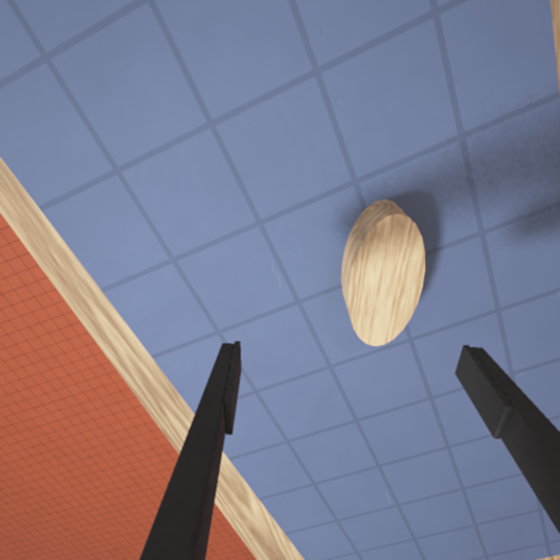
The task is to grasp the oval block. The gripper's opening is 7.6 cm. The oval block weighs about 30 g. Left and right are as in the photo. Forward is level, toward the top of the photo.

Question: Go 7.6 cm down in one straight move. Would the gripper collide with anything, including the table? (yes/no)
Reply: yes
